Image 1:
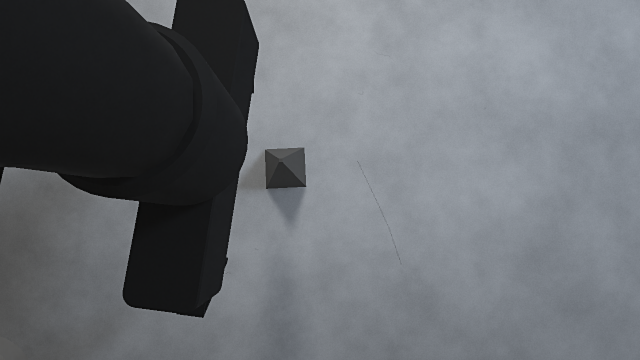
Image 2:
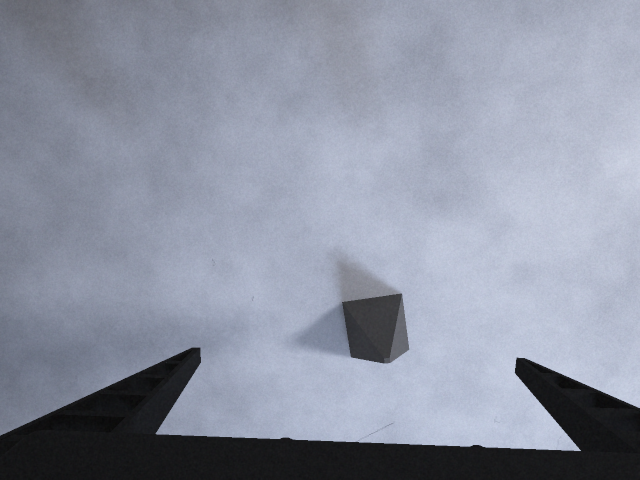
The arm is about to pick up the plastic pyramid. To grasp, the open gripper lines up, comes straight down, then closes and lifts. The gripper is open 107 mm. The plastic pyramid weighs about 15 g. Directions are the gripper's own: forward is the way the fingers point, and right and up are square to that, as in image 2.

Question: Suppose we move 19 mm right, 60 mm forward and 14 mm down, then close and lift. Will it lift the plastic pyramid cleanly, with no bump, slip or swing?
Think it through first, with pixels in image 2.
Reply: Open fingertips: [280, 325] and [487, 331]
Their height above the table: 20 mm
Way in: clear.
The fingers overlap it by 13 mm from their tips.
Width at the pads: 19 mm
Once gripped, the pads press on it about 25° from head-on.
Weight: about 15 g
Center of mass: [378, 333], 7 mm horizontally from the middle of where it's gripped
The pads can hold that.
Answer: Yes

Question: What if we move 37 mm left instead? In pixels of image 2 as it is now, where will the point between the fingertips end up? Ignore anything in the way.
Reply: [248, 356]

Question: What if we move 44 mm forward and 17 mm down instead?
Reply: [348, 347]

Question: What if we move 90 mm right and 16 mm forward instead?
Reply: [589, 346]

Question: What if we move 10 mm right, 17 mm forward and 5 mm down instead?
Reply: [376, 350]

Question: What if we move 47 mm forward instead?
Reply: [348, 310]
